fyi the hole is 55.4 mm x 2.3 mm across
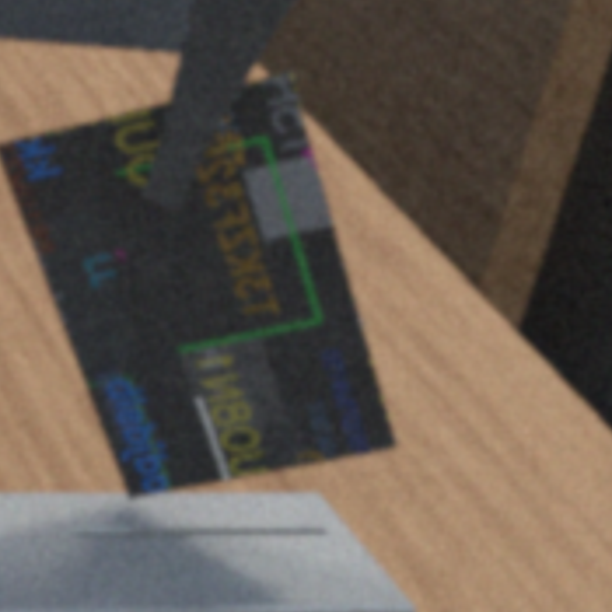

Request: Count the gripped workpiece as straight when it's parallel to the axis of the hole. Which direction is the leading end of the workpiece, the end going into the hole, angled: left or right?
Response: right
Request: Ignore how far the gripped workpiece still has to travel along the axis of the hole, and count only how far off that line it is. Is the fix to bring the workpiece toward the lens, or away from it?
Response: Toward the lens, 5 mm.
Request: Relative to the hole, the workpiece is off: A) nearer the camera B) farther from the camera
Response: B
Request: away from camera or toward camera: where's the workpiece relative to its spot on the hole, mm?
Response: away from camera, 5 mm
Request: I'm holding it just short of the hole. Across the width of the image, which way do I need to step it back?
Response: To the left.
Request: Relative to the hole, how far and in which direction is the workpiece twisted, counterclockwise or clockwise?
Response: It's twisted 26° clockwise.
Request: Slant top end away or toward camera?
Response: away
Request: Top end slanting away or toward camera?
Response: toward
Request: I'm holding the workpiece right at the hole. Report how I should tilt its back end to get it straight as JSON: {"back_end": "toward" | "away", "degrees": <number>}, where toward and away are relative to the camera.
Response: {"back_end": "away", "degrees": 17}
